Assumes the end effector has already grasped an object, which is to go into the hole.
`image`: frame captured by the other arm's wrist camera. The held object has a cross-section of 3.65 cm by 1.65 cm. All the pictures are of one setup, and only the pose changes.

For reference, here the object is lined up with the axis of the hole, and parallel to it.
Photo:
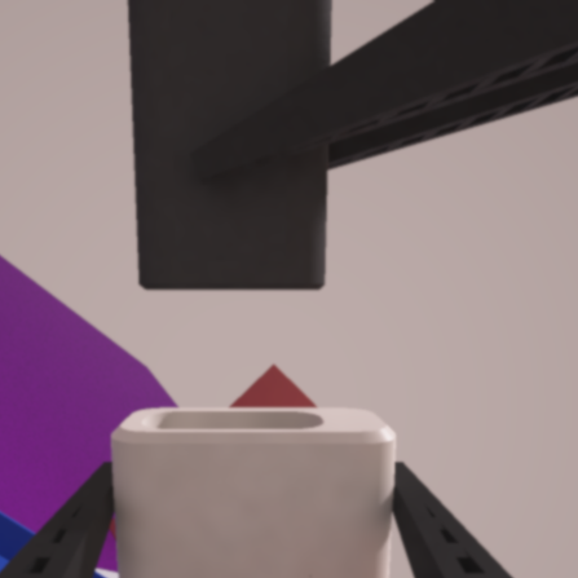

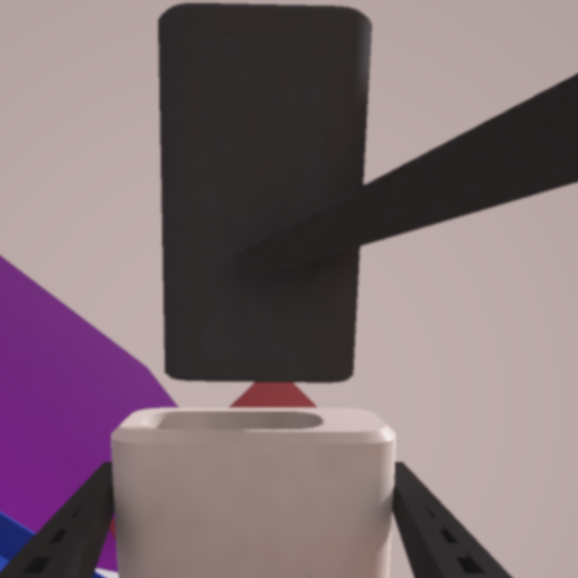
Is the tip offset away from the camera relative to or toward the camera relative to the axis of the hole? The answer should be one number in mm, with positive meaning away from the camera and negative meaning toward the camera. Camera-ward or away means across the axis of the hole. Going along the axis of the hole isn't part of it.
-5.0

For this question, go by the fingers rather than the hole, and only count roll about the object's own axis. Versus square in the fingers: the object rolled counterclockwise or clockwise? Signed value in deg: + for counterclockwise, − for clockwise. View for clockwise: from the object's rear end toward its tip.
-10

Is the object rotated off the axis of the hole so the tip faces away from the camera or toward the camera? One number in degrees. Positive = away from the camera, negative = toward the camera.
1

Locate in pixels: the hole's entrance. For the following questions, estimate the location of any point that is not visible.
(233, 419)

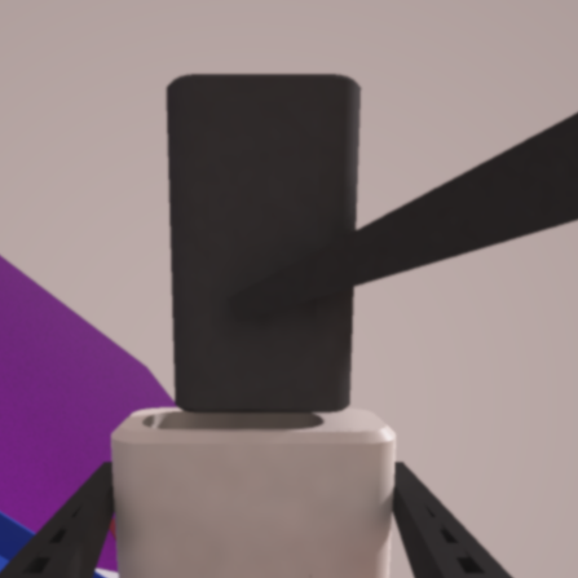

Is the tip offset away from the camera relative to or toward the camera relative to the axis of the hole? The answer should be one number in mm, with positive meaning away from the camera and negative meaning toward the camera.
1.9

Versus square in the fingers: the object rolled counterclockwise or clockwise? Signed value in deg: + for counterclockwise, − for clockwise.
0

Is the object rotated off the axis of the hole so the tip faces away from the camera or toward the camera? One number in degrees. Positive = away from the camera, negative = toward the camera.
0

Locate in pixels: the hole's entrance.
(233, 419)

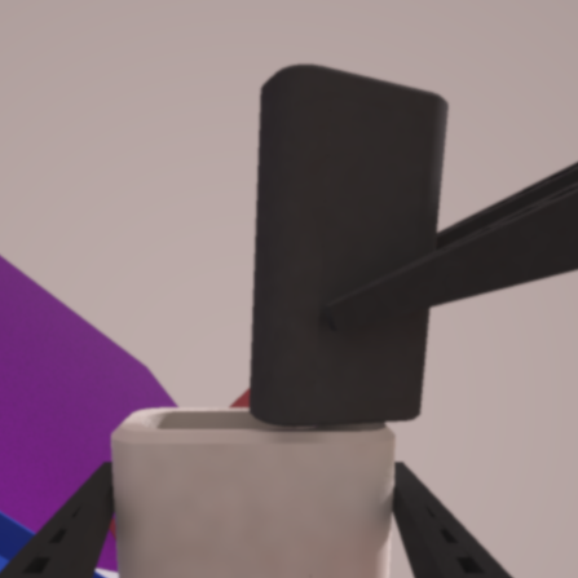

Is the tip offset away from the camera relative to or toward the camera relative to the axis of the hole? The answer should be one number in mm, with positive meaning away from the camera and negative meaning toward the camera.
-0.3

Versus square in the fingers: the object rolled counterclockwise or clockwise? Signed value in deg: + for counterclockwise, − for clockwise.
16

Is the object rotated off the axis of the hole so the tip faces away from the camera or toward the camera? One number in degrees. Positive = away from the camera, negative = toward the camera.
-1

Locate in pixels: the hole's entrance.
(233, 419)

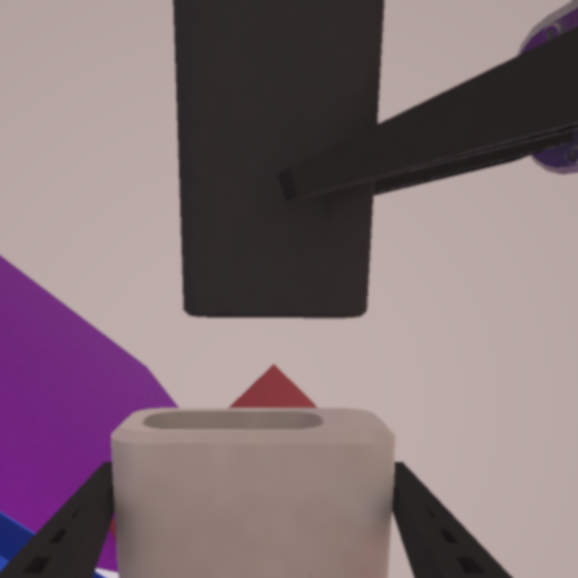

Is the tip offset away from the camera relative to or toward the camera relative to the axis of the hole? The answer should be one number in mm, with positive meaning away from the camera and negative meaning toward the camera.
0.4

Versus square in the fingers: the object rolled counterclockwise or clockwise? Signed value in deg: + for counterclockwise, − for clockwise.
-26

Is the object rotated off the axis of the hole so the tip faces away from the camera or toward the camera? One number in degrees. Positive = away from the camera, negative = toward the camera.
5

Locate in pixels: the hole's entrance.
(233, 419)

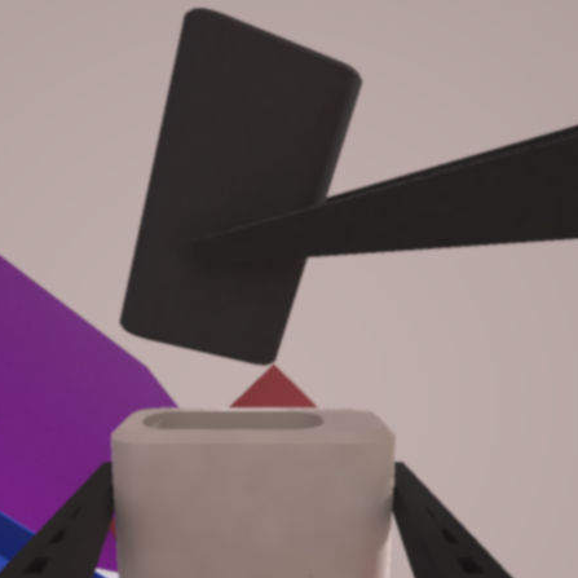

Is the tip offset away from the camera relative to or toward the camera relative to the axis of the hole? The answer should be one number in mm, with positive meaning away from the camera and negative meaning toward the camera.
15.5

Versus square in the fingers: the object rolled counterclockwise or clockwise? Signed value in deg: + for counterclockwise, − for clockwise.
6

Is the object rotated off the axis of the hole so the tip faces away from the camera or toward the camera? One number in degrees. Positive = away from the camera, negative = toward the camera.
9

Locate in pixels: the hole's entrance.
(233, 419)

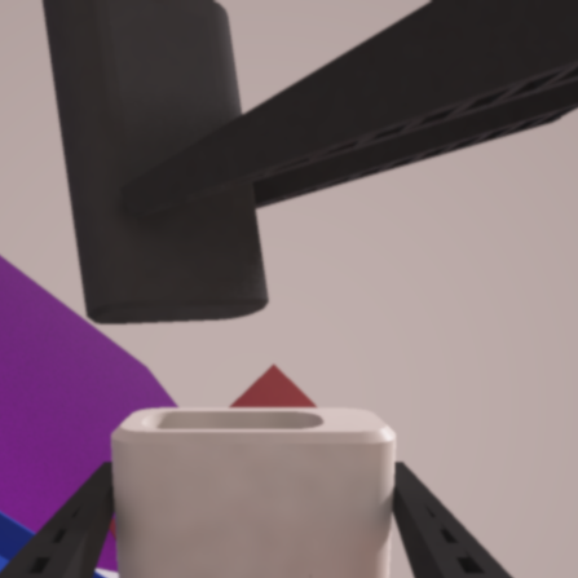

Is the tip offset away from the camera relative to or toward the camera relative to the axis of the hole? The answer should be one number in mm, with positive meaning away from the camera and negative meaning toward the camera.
-1.4

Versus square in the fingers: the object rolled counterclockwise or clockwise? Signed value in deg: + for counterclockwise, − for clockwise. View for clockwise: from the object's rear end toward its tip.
29

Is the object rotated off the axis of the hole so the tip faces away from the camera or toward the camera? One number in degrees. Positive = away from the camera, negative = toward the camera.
-12

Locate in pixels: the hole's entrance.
(233, 419)

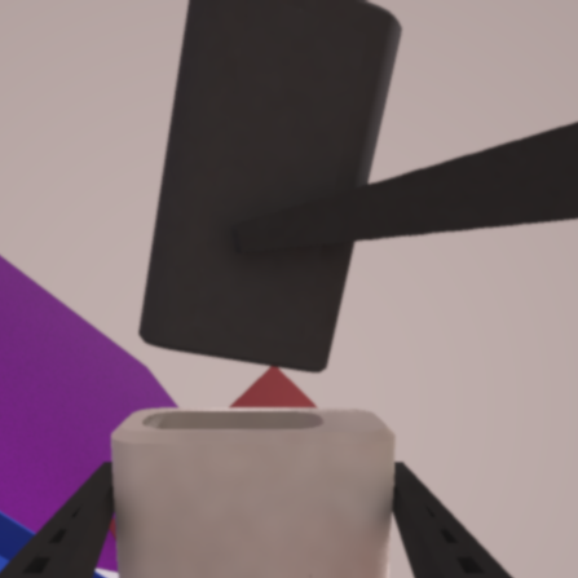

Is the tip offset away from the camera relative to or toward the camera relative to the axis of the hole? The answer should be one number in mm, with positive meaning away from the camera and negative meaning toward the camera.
-6.4

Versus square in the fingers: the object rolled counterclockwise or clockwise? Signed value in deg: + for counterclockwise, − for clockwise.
0

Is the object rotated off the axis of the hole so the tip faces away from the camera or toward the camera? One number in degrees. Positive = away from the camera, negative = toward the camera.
1

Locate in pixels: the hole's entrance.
(233, 419)
